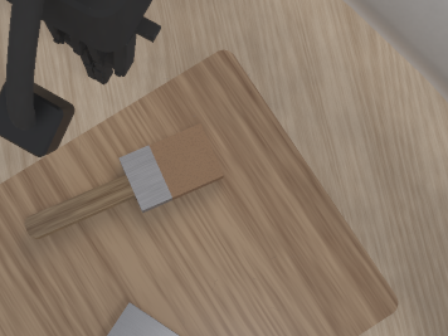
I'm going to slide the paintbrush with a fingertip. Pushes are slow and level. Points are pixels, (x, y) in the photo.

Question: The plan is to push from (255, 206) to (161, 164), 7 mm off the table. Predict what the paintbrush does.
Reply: It slides, and turns counterclockwise by about 25° (seen from above).
